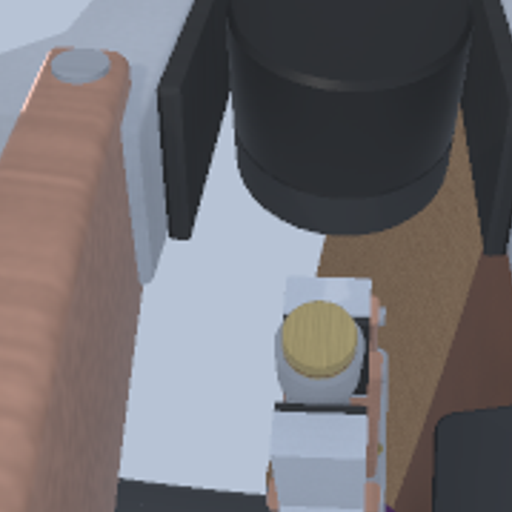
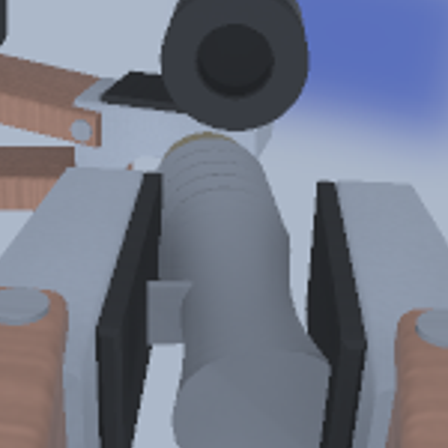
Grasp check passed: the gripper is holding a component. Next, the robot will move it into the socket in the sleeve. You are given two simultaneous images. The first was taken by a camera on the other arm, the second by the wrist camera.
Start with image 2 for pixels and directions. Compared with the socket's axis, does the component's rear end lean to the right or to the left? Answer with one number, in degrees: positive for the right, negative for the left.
9
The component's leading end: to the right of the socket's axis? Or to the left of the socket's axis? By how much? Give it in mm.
2.6 mm left
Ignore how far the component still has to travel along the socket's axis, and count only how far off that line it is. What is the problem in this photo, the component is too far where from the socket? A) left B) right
A
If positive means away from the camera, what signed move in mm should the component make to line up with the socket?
-2.2 mm
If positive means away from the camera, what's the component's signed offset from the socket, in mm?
+2.2 mm
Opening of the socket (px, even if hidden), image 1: (342, 150)
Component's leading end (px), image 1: (319, 333)
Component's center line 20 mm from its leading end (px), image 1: (318, 370)
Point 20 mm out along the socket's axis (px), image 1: (337, 242)
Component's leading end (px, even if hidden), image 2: (204, 173)
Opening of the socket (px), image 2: (234, 62)
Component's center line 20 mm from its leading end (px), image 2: (221, 249)
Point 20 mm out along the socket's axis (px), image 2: (231, 101)
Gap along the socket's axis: 42.4 mm
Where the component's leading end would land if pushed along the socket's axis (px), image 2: (218, 72)
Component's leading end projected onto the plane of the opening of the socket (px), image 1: (325, 166)
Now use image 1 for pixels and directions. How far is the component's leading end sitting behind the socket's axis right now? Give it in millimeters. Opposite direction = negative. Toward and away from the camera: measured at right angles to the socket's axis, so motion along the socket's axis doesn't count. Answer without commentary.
-2.7
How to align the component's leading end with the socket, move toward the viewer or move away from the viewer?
Away
